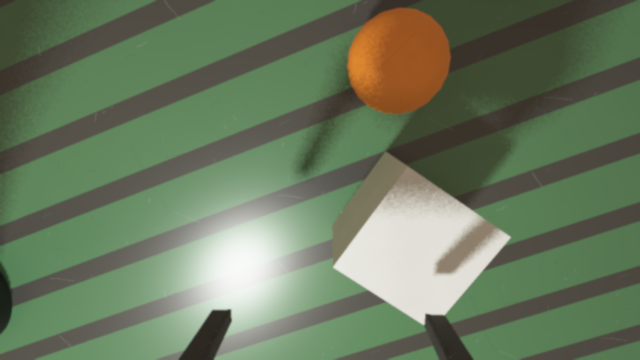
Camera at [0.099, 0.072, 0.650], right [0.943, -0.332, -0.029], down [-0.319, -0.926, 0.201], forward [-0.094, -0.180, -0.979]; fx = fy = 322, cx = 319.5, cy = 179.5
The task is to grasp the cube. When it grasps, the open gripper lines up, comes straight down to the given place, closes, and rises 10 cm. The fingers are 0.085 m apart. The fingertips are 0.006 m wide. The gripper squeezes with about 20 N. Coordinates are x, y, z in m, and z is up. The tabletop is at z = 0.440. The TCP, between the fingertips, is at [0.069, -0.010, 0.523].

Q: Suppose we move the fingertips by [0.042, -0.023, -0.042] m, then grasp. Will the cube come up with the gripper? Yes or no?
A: No

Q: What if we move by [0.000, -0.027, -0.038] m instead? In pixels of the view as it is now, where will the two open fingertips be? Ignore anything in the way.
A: [268, 314] and [418, 317]

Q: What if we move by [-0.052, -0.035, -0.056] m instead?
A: [204, 330] and [335, 333]

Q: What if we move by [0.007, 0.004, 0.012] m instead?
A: [234, 319] and [447, 324]

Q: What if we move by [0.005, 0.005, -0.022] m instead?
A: [249, 276] and [418, 279]
